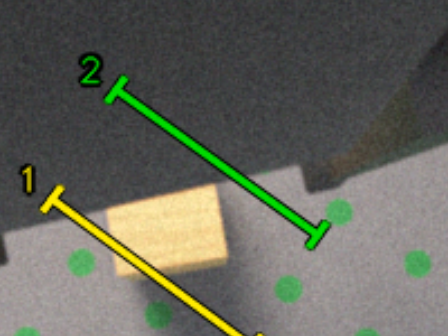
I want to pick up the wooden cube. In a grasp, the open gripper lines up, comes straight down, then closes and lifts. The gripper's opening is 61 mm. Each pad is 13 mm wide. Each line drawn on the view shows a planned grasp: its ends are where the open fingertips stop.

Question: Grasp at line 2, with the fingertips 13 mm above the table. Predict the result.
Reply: It slips out as the fingers close.
